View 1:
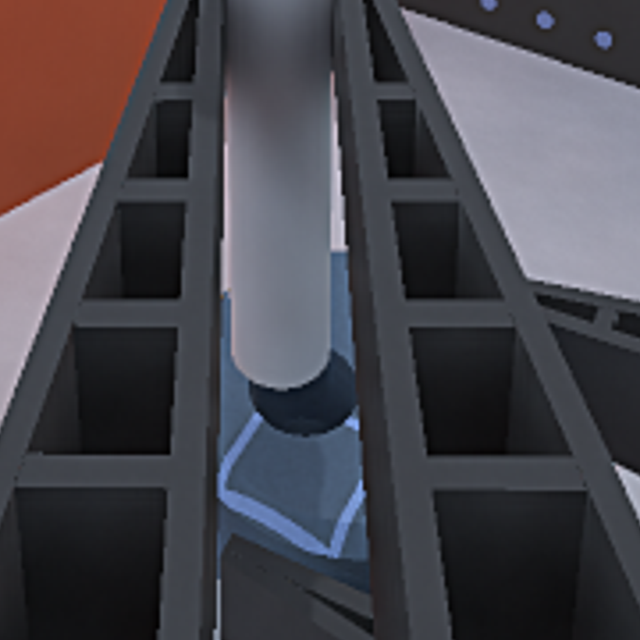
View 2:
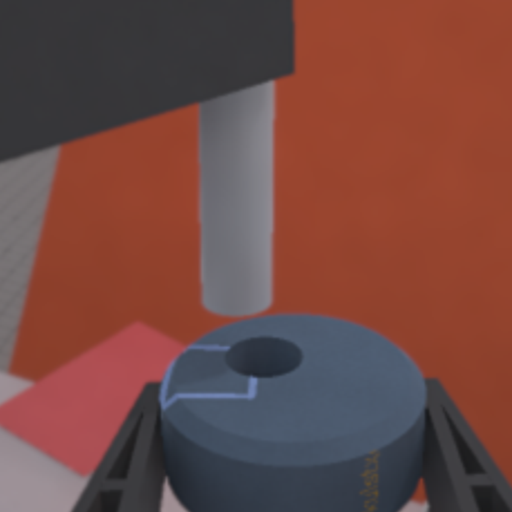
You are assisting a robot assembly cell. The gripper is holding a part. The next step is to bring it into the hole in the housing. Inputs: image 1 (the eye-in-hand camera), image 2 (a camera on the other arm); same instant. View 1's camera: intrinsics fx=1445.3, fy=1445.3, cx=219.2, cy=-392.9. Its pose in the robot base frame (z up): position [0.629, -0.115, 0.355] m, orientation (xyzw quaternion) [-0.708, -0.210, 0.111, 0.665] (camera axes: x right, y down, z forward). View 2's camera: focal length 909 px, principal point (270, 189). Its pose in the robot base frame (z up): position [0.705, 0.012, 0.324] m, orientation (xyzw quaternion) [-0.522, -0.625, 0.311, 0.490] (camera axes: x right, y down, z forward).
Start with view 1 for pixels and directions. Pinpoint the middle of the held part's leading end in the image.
(280, 347)
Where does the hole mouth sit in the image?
(303, 387)
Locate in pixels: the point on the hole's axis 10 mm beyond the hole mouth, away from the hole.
(304, 321)
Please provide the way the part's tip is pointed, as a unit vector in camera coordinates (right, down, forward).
[0.02, 0.94, 0.33]
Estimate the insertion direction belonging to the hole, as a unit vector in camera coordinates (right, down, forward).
[0.02, 0.93, 0.36]
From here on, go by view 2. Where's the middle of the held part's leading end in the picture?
(236, 299)
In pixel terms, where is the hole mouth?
(264, 356)
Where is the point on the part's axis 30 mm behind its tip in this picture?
(236, 115)
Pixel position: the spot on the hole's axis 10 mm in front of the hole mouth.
(262, 300)
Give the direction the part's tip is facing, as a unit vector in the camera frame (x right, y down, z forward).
[-0.01, 0.94, 0.34]
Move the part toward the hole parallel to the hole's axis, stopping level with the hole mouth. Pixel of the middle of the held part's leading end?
(238, 353)
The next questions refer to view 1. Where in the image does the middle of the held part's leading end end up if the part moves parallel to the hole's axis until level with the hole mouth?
(280, 411)
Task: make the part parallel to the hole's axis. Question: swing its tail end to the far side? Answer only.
no
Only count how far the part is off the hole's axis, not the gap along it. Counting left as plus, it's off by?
2.7 mm
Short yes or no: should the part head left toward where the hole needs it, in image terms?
No
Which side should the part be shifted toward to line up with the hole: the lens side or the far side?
the far side
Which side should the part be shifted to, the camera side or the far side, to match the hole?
The far side, 3.3 mm.
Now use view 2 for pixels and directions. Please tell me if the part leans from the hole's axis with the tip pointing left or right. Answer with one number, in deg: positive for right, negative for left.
-1
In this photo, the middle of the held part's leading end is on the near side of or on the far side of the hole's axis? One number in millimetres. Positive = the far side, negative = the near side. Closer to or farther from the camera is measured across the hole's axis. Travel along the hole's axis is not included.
1.1
